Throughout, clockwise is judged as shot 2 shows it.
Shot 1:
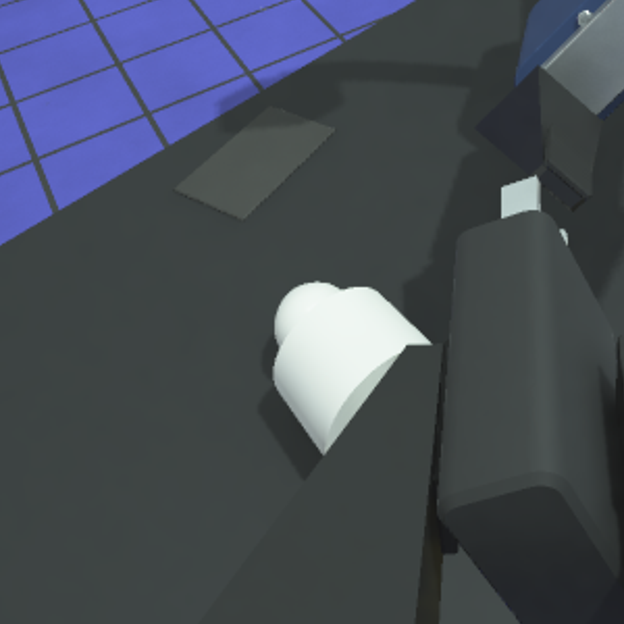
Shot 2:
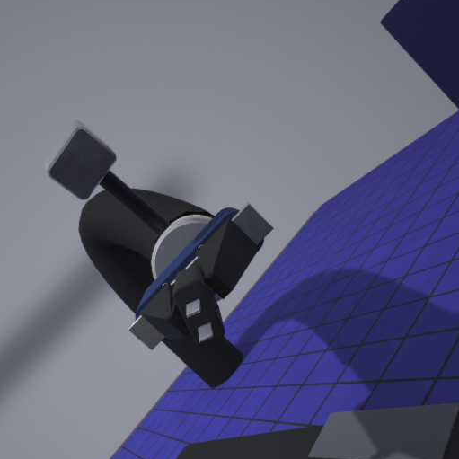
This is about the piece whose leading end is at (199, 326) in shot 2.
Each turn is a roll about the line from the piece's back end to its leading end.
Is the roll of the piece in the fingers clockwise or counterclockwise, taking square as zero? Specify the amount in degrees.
21.1° clockwise
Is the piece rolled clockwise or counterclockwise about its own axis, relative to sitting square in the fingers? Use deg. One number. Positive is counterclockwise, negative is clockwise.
-21.1
